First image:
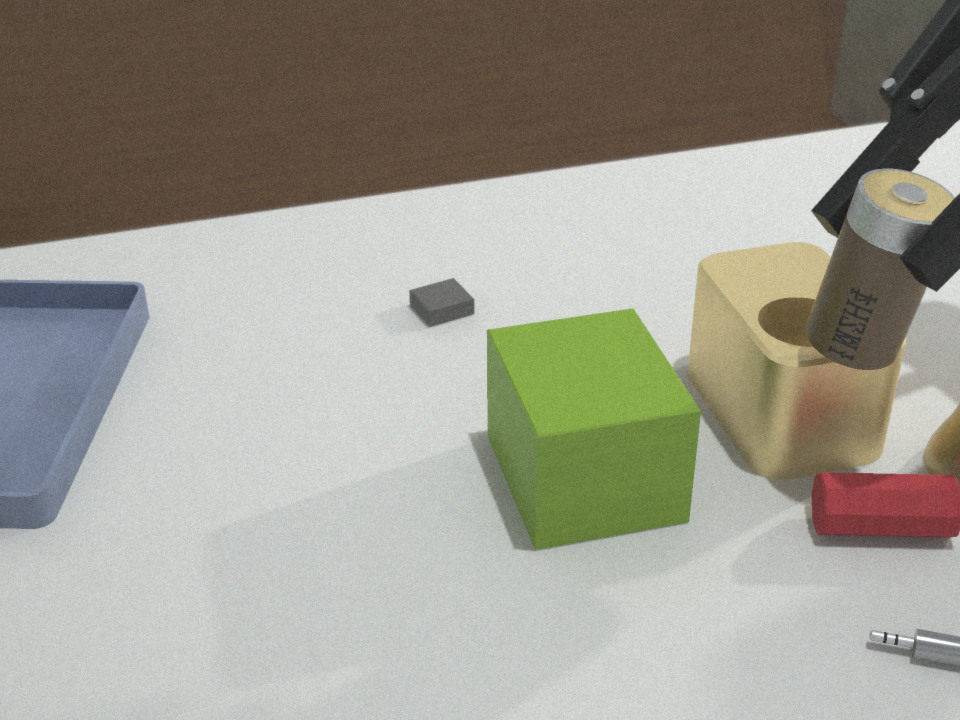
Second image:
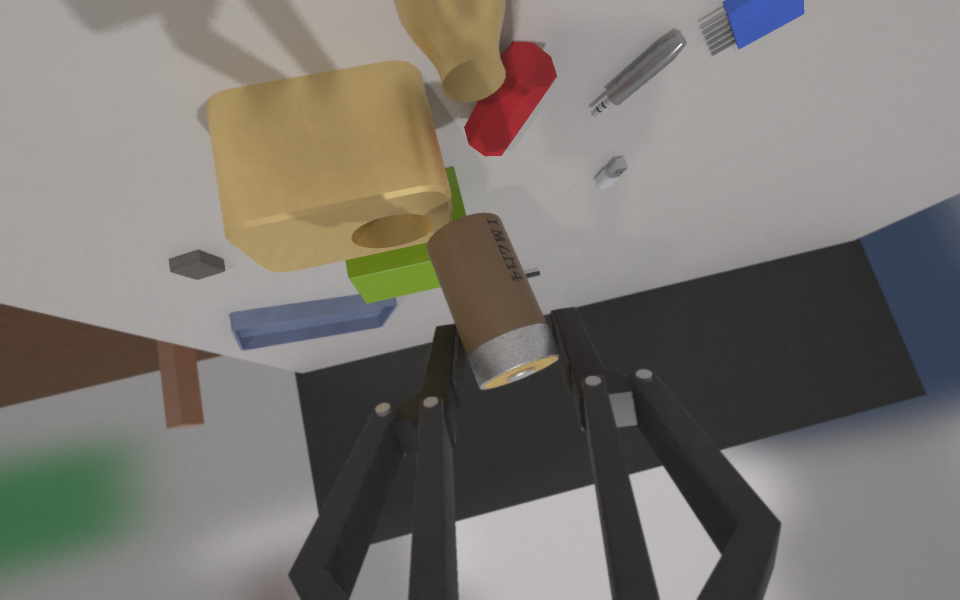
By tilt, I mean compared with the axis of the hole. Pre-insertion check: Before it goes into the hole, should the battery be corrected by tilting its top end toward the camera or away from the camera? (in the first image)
Its top end should be tilted 2° away from the camera.

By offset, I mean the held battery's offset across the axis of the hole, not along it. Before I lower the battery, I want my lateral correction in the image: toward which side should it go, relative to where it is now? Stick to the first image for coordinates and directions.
The left.

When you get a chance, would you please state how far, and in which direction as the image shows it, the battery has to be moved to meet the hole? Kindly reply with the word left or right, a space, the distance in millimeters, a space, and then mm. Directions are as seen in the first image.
left 17.4 mm

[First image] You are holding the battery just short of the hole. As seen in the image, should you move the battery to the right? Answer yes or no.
No

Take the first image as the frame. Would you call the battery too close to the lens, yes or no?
Yes

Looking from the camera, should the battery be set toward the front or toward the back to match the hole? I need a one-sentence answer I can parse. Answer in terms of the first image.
It should be set toward the back.

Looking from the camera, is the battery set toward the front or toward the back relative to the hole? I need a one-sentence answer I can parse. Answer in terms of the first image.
It is set toward the front.

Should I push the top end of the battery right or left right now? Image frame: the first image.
Left
